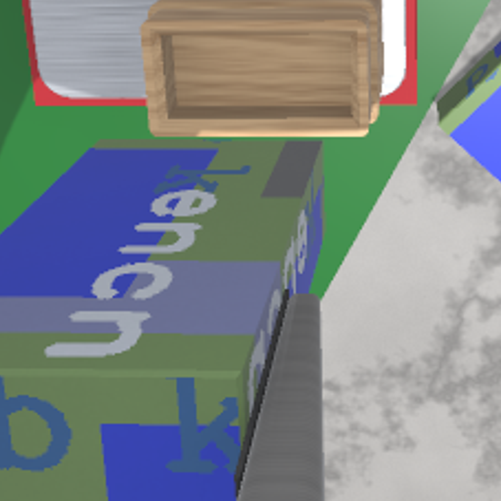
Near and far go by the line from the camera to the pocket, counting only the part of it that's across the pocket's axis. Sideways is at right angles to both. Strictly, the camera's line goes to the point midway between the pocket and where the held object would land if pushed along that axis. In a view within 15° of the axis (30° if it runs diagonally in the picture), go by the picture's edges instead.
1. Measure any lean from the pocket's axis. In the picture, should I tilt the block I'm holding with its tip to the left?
Yes

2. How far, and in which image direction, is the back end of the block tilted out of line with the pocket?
2° to the left

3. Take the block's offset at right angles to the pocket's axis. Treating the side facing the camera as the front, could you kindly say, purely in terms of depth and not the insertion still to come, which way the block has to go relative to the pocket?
Toward the front

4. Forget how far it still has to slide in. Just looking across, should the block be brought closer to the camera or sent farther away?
closer
